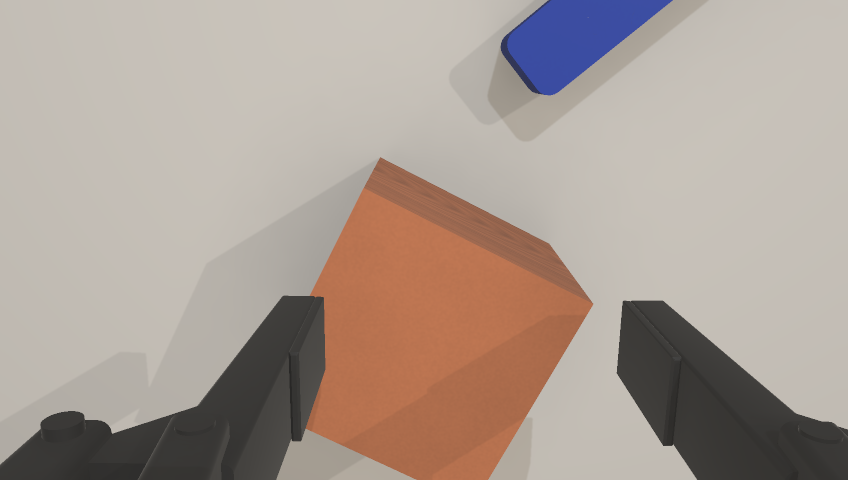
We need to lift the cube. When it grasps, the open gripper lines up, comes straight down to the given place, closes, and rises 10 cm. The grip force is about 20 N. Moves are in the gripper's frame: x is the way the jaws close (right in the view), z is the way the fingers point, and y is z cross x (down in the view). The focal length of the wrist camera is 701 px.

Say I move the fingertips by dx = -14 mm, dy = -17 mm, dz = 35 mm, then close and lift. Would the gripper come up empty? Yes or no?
Yes

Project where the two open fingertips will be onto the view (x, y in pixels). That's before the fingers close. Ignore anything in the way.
(285, 214) and (525, 218)

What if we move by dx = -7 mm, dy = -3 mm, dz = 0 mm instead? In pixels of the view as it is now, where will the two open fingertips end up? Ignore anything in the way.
(290, 320) and (586, 324)

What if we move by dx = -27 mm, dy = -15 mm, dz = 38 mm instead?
(235, 216) and (473, 219)

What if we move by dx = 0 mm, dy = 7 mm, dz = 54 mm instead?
(352, 287) and (563, 290)
